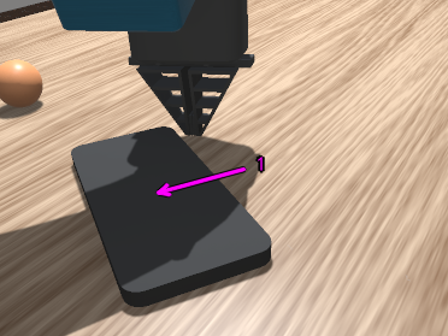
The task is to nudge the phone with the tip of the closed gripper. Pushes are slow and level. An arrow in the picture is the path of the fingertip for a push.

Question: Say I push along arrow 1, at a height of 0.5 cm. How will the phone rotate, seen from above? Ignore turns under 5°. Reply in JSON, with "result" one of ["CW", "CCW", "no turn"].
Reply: {"result": "no turn"}

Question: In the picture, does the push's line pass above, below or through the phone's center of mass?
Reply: Through it
